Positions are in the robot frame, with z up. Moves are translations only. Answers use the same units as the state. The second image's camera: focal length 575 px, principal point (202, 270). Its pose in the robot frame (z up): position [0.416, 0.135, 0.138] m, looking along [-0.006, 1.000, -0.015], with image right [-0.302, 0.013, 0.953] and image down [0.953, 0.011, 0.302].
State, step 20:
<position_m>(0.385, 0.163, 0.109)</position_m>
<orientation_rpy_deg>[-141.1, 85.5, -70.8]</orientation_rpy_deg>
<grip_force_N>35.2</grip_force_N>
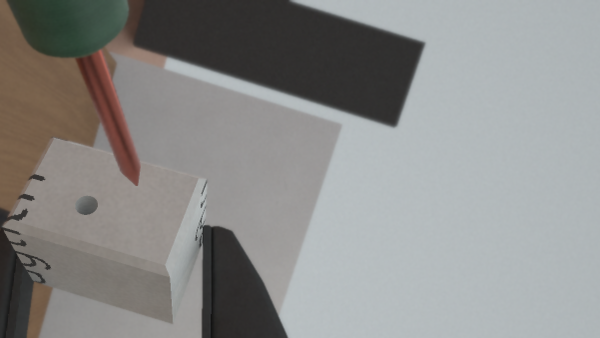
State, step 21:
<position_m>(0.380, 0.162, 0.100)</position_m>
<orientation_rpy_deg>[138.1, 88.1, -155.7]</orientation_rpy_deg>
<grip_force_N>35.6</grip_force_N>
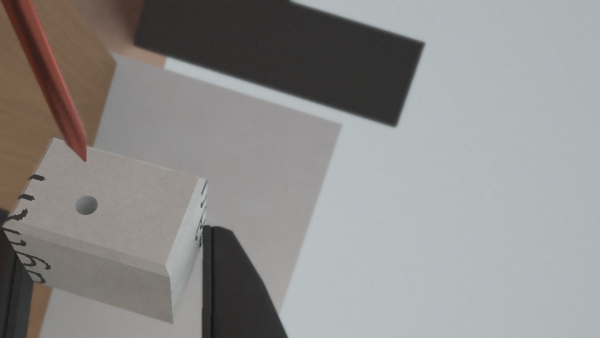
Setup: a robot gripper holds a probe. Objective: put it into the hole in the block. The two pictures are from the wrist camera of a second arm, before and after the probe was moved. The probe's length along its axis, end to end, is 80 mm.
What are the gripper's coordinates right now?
(0.380, 0.162, 0.100)

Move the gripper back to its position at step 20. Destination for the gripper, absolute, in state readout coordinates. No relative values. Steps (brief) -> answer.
Now at (0.380, 0.162, 0.100)
Move by (0.005, 0.001, 0.009)
x: 0.380 + 0.005 = 0.385
y: 0.162 + 0.001 = 0.163
z: 0.100 + 0.009 = 0.109
=> (0.385, 0.163, 0.109)

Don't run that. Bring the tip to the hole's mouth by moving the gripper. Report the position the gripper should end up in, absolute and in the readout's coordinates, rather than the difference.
(0.385, 0.171, 0.100)
